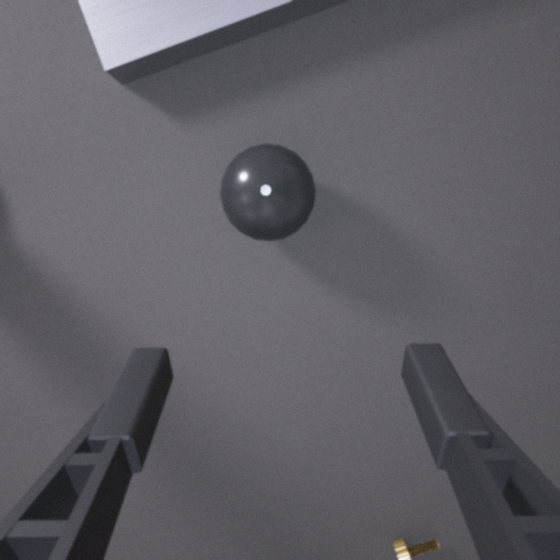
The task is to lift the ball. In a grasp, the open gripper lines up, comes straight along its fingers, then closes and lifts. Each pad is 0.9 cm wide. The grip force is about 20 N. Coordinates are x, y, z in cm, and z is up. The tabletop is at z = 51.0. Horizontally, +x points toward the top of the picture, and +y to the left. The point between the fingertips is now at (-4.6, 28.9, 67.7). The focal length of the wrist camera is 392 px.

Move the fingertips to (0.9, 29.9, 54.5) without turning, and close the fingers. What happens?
It's held firmly, and lifts cleanly.

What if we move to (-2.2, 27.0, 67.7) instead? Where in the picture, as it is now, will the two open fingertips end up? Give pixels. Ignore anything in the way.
(239, 276) and (479, 272)

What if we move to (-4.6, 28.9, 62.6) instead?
(207, 316) and (364, 314)
